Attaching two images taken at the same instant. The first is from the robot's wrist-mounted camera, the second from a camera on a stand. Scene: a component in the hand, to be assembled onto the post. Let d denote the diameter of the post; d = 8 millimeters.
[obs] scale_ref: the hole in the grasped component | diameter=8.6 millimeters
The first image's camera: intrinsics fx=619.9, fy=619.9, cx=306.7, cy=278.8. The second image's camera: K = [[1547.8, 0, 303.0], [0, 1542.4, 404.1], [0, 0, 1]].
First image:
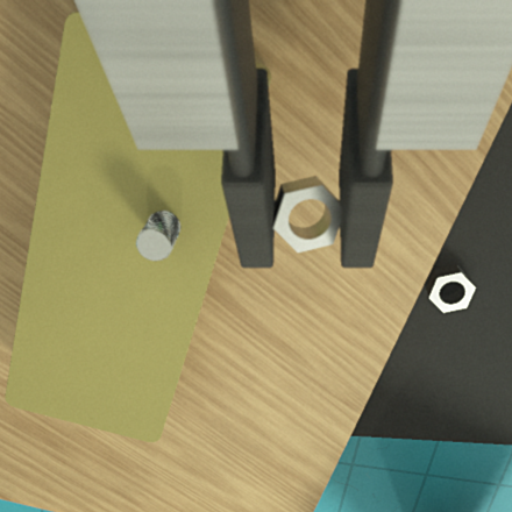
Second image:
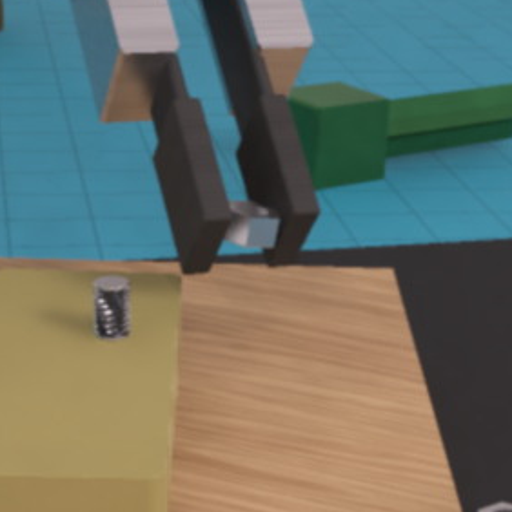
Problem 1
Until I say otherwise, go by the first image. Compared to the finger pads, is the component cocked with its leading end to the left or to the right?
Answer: Left
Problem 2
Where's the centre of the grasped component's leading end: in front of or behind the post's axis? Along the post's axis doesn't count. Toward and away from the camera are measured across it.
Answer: In front
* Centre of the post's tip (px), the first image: [153, 245]
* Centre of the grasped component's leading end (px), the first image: [304, 208]
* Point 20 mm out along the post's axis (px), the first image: [130, 287]
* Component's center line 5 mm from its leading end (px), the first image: [308, 216]
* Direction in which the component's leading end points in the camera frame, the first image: [-0.16, -0.44, 0.88]
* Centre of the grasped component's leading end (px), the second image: [244, 238]
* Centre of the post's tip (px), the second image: [111, 281]
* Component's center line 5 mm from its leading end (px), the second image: [248, 217]
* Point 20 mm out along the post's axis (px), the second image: [111, 190]
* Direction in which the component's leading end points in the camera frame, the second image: [-0.20, 0.91, 0.35]
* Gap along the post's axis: 4 mm
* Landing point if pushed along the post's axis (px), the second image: [244, 254]
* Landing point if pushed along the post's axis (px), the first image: [304, 202]
